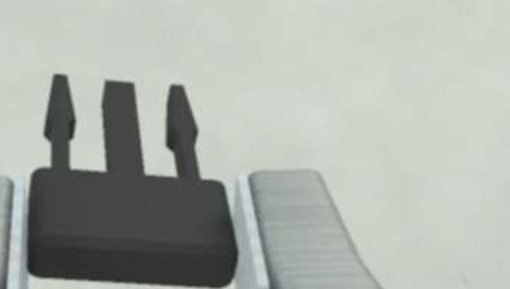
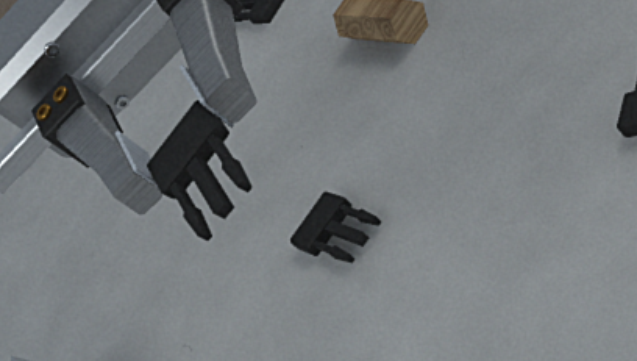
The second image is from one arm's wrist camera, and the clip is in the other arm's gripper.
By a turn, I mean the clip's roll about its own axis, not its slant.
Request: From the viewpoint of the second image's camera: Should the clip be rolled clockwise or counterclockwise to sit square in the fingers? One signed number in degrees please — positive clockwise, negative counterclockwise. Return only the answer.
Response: 8
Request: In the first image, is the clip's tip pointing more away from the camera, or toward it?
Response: Away
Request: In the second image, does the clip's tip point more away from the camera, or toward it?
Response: Toward
